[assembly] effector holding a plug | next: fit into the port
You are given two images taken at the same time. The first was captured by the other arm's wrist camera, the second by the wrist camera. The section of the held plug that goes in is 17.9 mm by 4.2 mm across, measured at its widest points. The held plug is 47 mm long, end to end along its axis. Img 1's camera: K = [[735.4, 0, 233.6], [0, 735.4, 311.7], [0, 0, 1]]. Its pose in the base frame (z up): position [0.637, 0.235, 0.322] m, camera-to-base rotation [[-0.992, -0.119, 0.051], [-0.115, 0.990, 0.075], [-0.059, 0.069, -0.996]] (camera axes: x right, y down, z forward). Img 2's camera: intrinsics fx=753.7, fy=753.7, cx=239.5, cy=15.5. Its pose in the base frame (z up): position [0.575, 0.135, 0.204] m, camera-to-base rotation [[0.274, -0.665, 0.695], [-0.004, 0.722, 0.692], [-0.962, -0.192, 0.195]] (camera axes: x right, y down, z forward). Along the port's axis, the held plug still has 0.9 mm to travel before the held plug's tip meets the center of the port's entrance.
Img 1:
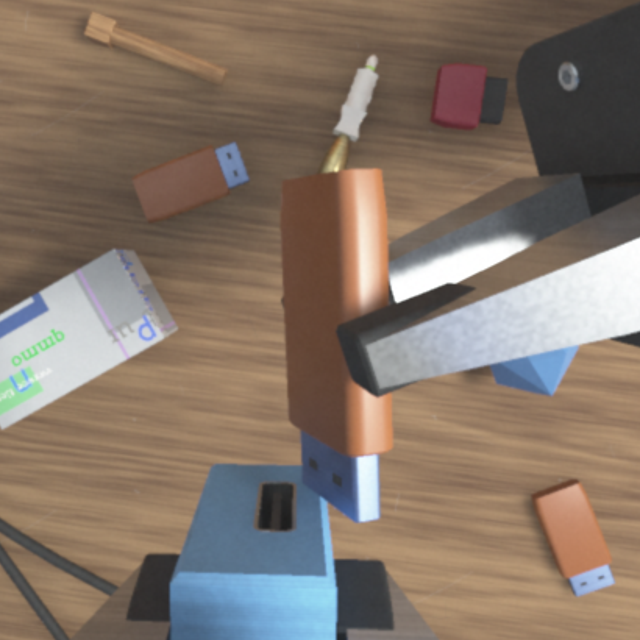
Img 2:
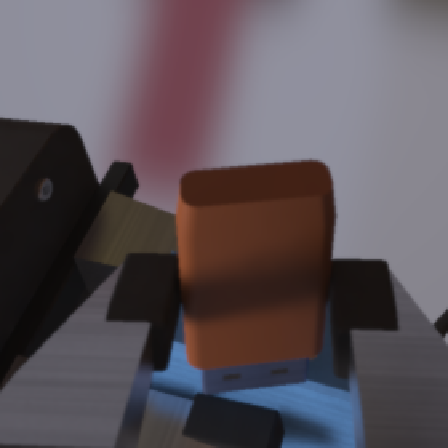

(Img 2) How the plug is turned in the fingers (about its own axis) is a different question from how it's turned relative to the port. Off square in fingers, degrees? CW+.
-10°

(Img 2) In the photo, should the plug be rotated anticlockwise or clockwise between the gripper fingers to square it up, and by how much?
It should be rotated 10° clockwise between the fingers.

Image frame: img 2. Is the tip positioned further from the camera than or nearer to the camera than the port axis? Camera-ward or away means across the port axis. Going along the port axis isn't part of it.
nearer

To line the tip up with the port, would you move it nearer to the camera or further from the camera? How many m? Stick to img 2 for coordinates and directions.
0.0089 m further

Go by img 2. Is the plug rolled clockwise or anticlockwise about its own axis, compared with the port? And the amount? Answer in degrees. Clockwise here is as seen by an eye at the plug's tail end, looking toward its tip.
24 degrees anticlockwise

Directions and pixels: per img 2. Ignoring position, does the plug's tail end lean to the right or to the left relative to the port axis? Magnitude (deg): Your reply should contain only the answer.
1 degree right

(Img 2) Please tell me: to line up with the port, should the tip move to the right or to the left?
right

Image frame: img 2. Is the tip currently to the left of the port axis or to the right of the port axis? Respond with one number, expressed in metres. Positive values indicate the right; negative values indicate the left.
-0.0021

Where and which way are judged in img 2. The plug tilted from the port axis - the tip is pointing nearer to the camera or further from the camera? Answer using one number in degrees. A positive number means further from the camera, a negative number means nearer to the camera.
-2
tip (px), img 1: (338, 499)
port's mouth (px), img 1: (276, 504)
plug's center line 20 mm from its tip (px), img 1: (334, 366)
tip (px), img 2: (253, 377)
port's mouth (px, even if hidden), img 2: (266, 331)
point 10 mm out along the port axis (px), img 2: (266, 299)
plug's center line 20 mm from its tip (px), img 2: (254, 305)
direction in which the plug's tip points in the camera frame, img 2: [0.00, 0.83, 0.56]
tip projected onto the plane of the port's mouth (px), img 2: (253, 380)
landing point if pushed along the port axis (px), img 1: (338, 505)
